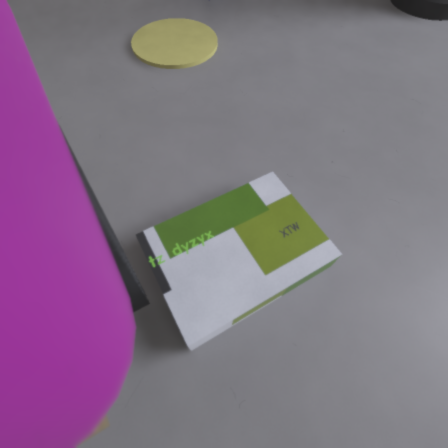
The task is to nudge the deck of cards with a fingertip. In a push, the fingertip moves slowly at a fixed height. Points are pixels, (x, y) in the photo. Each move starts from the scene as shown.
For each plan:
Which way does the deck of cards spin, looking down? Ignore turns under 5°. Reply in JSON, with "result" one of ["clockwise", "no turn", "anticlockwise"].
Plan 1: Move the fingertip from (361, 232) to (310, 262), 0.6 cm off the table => {"result": "clockwise"}
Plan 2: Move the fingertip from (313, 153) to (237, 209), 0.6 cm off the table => {"result": "anticlockwise"}
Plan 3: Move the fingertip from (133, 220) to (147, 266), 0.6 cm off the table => {"result": "anticlockwise"}
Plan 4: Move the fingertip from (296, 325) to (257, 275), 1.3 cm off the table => {"result": "no turn"}
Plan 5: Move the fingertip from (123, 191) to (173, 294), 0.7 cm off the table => {"result": "anticlockwise"}
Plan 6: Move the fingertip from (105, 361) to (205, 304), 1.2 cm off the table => {"result": "anticlockwise"}
